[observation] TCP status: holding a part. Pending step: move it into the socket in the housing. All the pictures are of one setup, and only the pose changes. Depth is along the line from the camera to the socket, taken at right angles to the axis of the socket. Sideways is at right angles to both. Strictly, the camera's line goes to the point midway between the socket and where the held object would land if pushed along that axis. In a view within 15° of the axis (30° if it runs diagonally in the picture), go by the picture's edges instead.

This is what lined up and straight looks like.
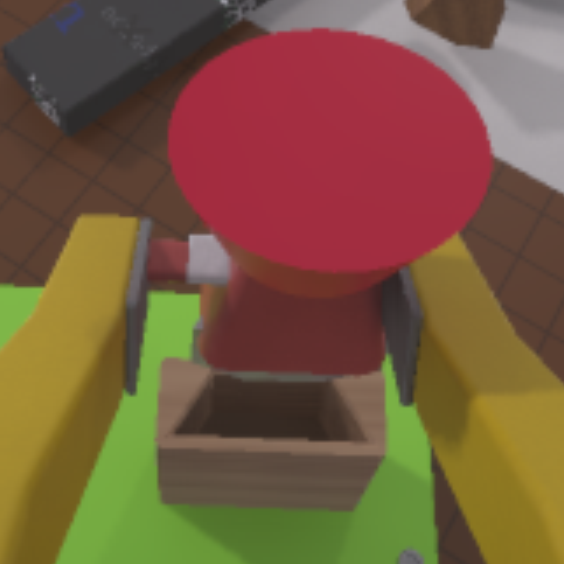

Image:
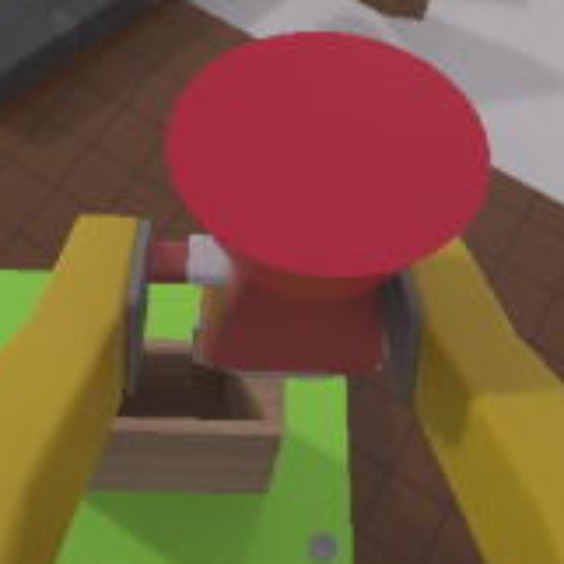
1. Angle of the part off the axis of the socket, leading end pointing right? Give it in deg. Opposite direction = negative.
0
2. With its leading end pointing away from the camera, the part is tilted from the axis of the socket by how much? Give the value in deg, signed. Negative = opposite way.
0
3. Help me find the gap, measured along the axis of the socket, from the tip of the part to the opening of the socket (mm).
9.1 mm

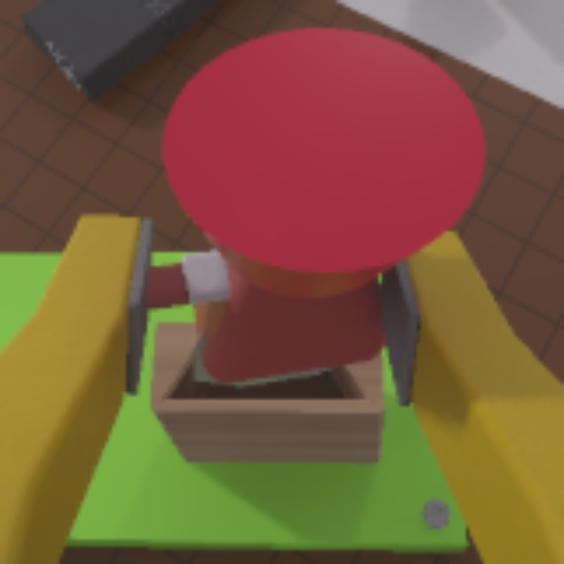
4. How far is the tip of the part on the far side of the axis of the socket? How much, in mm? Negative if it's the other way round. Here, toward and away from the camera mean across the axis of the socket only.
-4.7
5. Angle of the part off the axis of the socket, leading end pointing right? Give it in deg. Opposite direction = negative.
-8
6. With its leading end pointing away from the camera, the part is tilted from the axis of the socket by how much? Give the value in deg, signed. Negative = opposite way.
-1
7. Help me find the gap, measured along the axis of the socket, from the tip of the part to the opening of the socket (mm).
12.5 mm

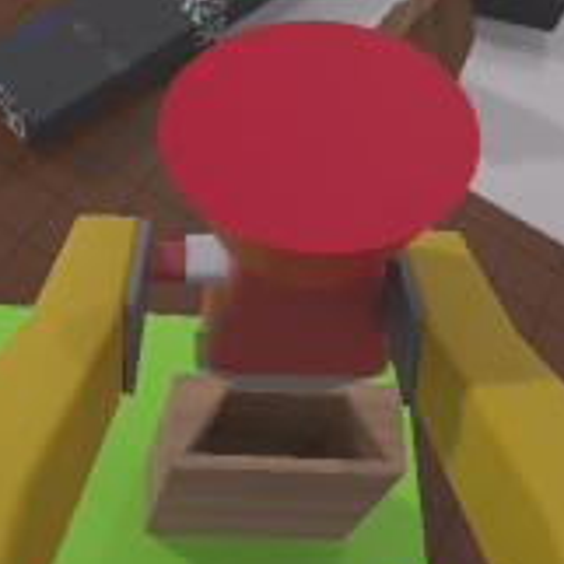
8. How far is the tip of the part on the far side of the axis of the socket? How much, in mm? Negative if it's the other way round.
+0.4
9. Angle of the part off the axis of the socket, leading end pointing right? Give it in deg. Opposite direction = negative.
+7
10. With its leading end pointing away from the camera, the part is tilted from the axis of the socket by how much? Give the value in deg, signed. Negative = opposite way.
+5
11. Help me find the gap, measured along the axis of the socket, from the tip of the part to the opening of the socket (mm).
12.7 mm

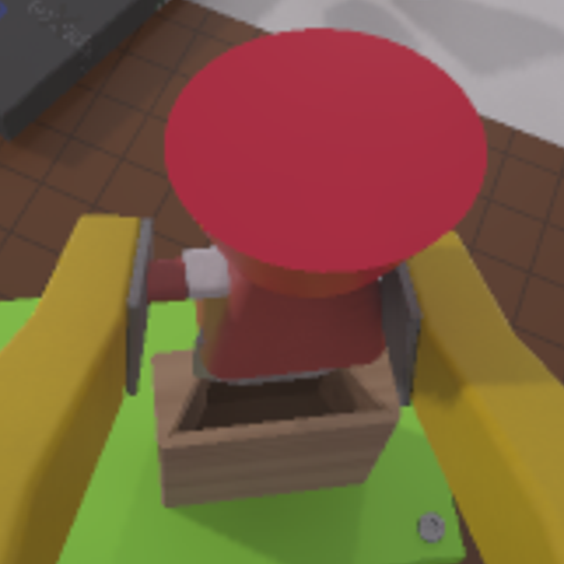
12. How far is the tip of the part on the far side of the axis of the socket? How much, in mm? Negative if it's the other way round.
+0.6
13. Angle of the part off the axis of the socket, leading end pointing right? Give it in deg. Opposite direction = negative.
0
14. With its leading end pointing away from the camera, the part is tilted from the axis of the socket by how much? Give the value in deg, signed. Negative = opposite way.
0
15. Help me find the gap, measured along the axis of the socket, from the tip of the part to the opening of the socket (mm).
5.9 mm

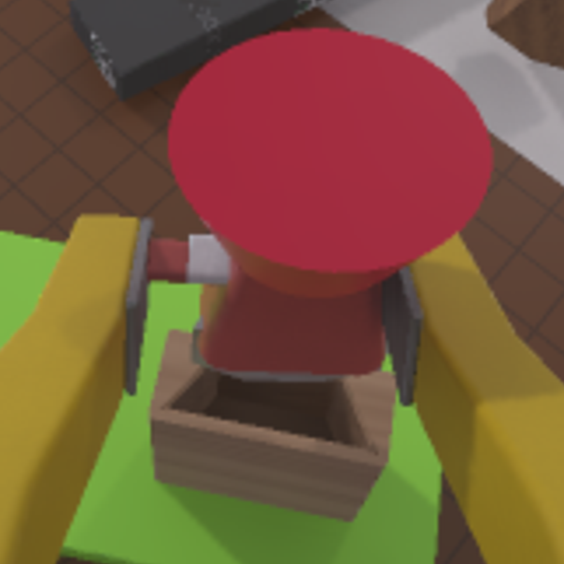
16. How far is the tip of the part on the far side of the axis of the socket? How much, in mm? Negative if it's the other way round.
+1.1
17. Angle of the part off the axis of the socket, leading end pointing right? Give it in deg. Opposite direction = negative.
0
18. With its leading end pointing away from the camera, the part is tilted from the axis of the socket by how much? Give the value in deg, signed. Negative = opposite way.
0
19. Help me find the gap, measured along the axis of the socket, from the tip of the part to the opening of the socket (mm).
9.0 mm

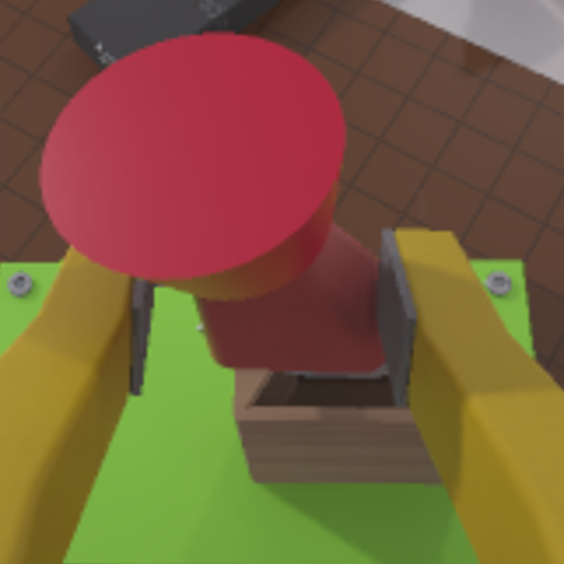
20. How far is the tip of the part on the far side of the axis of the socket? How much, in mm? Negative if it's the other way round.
0.0
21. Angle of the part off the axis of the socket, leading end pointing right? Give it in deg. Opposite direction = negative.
+13
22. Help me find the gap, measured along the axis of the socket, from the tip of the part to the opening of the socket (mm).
1.9 mm
